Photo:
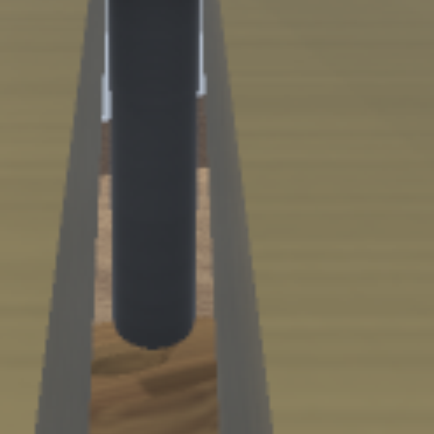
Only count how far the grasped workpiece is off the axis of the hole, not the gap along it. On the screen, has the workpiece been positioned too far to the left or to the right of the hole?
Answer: It has been positioned too far to the right.

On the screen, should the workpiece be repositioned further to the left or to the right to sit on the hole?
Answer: It should be repositioned further to the left.

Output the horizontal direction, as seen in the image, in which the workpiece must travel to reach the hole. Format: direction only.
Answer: left

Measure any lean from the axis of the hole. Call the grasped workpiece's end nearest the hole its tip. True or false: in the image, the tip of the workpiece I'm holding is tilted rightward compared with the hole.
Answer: False

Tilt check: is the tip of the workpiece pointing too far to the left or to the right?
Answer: left

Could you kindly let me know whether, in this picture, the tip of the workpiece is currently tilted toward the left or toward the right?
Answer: The tip is tilted toward the left.

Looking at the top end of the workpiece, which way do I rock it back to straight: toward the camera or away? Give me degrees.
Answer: Away from the camera, 29°
